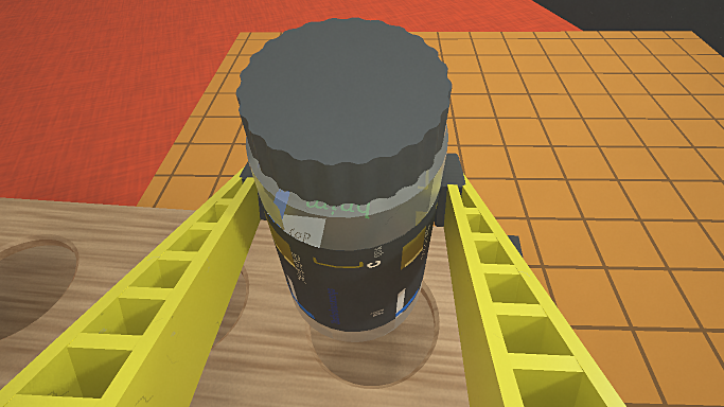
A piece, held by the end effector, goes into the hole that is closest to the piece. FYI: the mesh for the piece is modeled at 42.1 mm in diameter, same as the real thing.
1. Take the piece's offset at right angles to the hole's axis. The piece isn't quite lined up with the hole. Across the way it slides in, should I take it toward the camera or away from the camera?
toward

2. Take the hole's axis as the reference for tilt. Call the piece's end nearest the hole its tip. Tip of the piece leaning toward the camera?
No

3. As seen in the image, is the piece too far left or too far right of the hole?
Too far left
